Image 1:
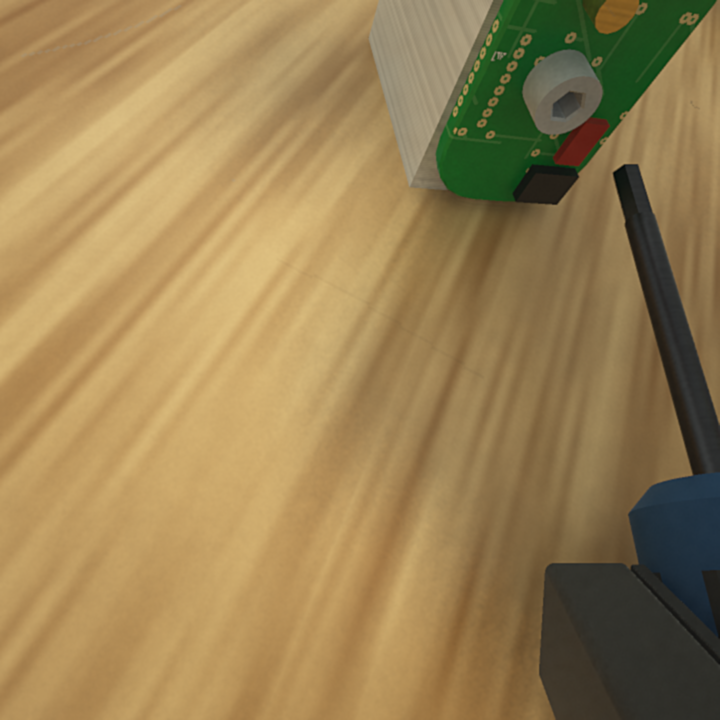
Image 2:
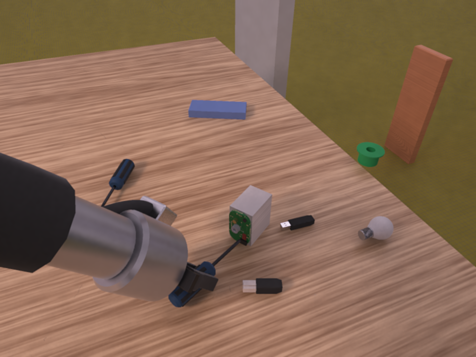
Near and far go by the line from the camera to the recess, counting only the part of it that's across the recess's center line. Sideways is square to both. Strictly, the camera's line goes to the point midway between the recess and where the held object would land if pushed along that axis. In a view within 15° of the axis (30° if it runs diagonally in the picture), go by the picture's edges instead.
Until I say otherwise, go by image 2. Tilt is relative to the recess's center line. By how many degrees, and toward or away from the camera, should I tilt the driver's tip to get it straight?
7 degrees, away from the camera.
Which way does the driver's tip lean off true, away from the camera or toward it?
Toward
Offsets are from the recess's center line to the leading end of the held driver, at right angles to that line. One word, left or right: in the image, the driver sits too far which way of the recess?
right
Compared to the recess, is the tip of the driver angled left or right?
Right.
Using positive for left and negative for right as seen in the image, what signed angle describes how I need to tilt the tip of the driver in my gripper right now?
5°
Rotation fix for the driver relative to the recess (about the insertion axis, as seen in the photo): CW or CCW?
CW
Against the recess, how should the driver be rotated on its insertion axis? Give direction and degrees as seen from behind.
Clockwise 14°
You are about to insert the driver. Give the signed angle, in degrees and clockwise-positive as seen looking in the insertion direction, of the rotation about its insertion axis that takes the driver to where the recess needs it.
+14°
